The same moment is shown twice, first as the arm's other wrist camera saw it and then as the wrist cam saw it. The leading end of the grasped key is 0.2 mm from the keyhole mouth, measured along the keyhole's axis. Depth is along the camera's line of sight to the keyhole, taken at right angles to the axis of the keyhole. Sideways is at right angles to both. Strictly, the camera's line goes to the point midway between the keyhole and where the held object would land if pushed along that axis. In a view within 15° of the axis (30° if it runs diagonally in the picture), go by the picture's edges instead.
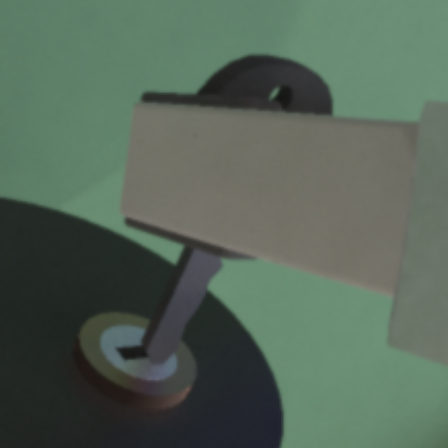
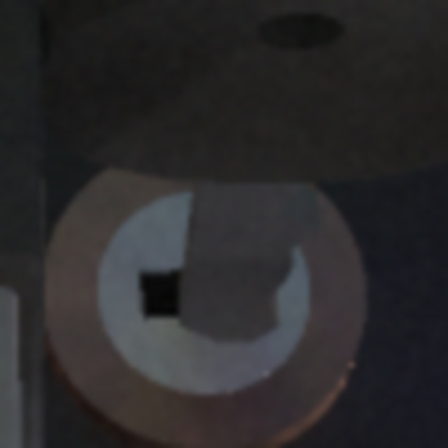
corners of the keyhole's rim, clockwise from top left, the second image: (138, 272), (264, 263), (269, 310), (142, 319)
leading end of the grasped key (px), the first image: (154, 359)
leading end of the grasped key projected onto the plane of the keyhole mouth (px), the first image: (154, 360)
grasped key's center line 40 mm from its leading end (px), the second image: (287, 55)
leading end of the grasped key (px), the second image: (234, 324)
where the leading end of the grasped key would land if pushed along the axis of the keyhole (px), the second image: (234, 325)
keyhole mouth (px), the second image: (203, 291)
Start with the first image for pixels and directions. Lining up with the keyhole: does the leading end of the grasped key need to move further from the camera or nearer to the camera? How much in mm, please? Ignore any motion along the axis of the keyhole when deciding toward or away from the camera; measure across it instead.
further, 0.3 mm
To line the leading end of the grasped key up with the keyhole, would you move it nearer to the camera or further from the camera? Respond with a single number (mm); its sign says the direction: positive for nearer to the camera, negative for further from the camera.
-0.3
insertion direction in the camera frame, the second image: [0.00, 0.40, 0.92]
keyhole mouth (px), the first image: (139, 352)
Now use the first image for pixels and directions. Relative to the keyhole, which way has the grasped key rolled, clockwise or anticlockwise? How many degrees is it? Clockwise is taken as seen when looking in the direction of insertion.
clockwise, 4.4°
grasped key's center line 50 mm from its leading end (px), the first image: (284, 68)
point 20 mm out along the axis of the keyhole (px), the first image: (187, 250)
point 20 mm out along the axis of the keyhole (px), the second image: (226, 171)
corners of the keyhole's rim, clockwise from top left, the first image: (114, 347), (153, 343), (163, 355), (123, 360)
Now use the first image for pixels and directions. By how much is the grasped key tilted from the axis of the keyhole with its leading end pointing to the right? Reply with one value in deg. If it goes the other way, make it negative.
0.6
